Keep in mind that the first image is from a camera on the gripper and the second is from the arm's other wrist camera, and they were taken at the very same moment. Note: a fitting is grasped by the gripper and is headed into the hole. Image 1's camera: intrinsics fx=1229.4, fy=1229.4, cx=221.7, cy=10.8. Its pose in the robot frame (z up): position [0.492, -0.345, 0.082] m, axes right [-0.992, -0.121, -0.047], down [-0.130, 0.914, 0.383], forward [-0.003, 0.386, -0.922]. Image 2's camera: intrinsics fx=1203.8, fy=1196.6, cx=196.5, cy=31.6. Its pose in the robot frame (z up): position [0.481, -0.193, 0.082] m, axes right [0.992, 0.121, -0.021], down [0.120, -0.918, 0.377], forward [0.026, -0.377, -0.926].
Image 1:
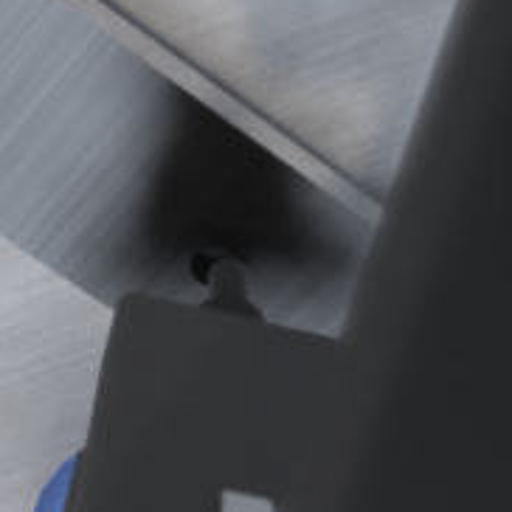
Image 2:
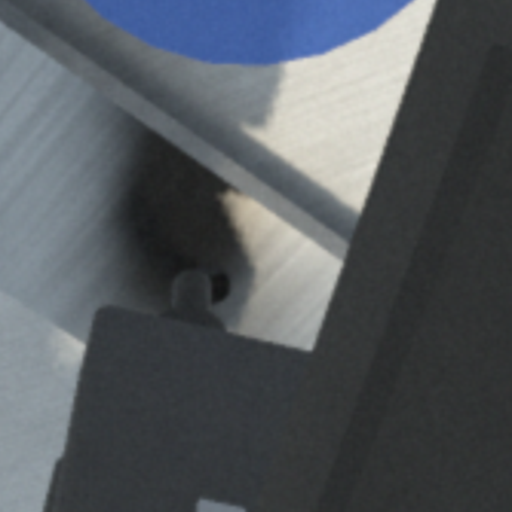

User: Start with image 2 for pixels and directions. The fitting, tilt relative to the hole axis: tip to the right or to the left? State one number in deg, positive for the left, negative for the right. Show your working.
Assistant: Tip at [192, 284]
10 mm back along its center line: [188, 340]
If it were straight, that would be at [190, 339]
The difference has a component of 1.3 px to the left
At about 9.77 px/mm, that's 1.3 / 9.77 = 0.1 mm
Its back end leans asin(0.1 / 10) = 1° that way, so its tip points to the right
Answer: -1

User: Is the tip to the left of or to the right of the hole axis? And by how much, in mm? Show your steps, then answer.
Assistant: Tip at [192, 284], hole at [208, 285]
Gap along the axis ≈ 0.4 mm
Pushed straight in, it lands at [192, 282]
Its miss has a component of 15.8 px to the left
Scale that way ≈ 9.06 px/mm
Offset = 15.8 / 9.06 = 1.7 mm
Answer: 1.7 mm left
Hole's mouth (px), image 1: [213, 267]
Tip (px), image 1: [229, 273]
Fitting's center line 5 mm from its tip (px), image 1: [228, 300]
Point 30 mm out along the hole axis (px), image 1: [194, 469]
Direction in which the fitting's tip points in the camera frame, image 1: [0.03, -0.38, 0.92]
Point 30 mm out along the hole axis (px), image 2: [204, 481]
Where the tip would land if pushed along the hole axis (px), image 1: [229, 271]
